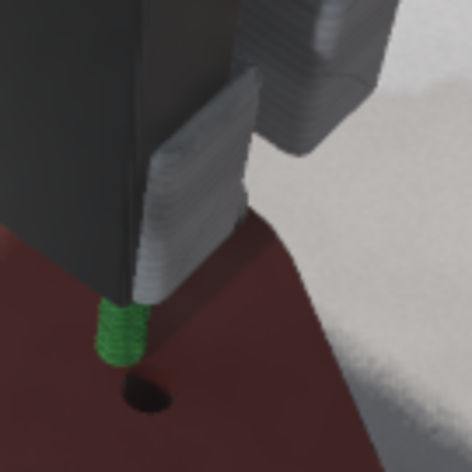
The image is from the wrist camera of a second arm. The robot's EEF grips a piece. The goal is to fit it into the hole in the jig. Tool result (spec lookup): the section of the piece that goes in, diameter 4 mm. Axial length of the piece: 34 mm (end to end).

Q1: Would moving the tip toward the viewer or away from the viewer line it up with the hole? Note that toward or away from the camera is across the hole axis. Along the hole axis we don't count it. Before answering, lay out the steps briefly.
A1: Tip at (120, 347), hole at (149, 389)
Gap along the axis ≈ 1.3 mm
Pushed straight in, it lands at (119, 356)
Its miss has a component of 28.2 px away from the viewer
Scale that way ≈ 10.5 px/mm
Offset = 28.2 / 10.5 = 2.7 mm
So: Toward
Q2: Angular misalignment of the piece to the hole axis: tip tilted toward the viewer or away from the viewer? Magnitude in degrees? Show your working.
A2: Tip at (120, 347)
10 mm back along its center line: (129, 271)
If it were straight, that would be at (129, 271)
The difference has a component of 0.0 px toward the viewer
At about 10.89 px/mm, that's 0.0 / 10.89 = 0.0 mm
Its upper end leans asin(0.0 / 10) = 0° that way
So: 0°
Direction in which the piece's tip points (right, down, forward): [-0.06, 0.43, 0.90]
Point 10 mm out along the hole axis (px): (160, 316)
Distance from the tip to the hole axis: 3.8 mm
